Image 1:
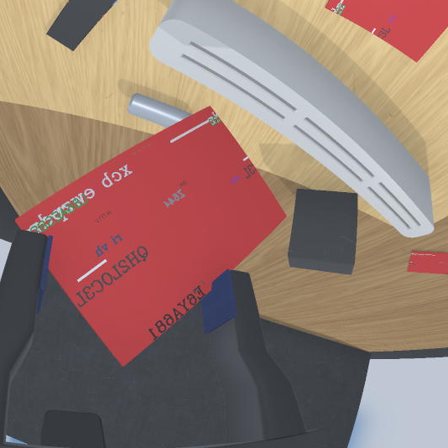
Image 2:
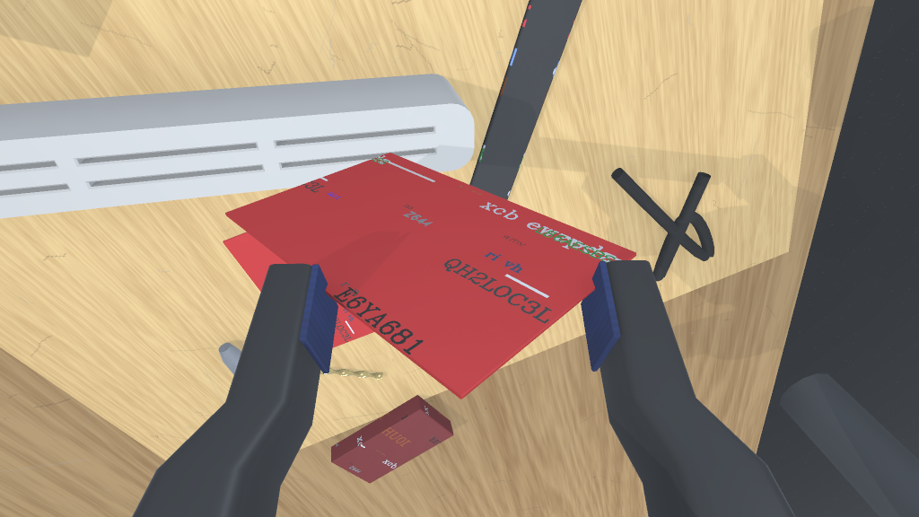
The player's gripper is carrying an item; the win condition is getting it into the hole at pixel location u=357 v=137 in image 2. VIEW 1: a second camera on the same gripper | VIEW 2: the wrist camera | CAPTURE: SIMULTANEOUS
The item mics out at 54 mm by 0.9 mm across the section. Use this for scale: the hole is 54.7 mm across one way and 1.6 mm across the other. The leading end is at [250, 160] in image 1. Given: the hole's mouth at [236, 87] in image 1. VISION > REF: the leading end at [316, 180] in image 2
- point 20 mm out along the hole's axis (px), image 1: [230, 118]
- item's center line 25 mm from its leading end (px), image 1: [210, 189]
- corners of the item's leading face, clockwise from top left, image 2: [229, 210], [386, 153], [386, 156], [231, 213]
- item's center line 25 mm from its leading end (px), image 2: [367, 208]
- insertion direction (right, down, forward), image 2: [-0.21, -0.58, 0.79]
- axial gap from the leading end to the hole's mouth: 33 mm
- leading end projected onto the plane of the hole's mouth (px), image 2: [318, 137]
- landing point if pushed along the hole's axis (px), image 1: [259, 104]
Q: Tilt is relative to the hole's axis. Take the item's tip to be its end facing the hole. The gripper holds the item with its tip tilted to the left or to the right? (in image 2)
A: The tip is tilted to the left.
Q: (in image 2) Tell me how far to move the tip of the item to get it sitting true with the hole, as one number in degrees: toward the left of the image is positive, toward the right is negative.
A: -32.2°
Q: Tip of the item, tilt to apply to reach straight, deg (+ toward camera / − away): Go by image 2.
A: 5.9°
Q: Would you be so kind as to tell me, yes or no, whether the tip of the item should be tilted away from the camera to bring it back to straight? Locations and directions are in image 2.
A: No
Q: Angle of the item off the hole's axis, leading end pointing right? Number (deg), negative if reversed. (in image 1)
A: 29.4
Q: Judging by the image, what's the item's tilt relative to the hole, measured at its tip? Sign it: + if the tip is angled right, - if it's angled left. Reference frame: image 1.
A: 29.4°
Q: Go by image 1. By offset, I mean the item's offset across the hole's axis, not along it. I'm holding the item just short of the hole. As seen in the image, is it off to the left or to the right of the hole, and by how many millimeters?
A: To the right, 11 mm
